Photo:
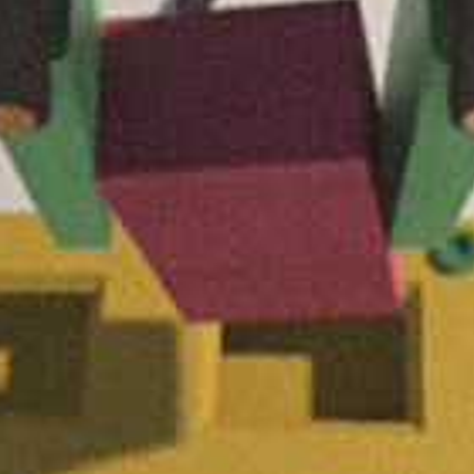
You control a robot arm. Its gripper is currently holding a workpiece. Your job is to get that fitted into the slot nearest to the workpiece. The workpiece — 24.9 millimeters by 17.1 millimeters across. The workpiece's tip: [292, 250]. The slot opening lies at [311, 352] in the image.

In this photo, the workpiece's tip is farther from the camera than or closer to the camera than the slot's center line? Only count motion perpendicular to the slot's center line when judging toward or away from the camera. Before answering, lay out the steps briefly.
Lower end at [292, 250], slot at [311, 352]
Gap along the axis ≈ 29.0 mm
Pushed straight in, it lands at [296, 340]
Its miss has a component of 12.2 px farther from the camera
Scale that way ≈ 6.98 px/mm
Offset = 12.2 / 6.98 = 1.7 mm
So: farther
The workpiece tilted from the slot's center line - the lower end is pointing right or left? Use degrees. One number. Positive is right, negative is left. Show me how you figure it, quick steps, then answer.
Lower end at [292, 250]
30 mm back along its center line: [248, 138]
If it were straight, that would be at [286, 122]
The difference has a component of 39.0 px left
At about 10.08 px/mm, that's 39.0 / 10.08 = 3.9 mm
Its tail end leans asin(3.9 / 30) = 7° that way, so its lower end points right
So: +7
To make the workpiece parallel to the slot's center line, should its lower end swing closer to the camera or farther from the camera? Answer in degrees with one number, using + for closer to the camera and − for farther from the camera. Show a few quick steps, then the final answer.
If it were straight, the workpiece would be seen about 25° from end-on
It's seen about 23° from end-on
Its tail end leans 25 - 23 = 2° closer to the camera, so its lower end points farther from the camera
So: +2
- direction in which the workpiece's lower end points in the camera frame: [0.17, 0.42, 0.89]
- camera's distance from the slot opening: 19.6 cm
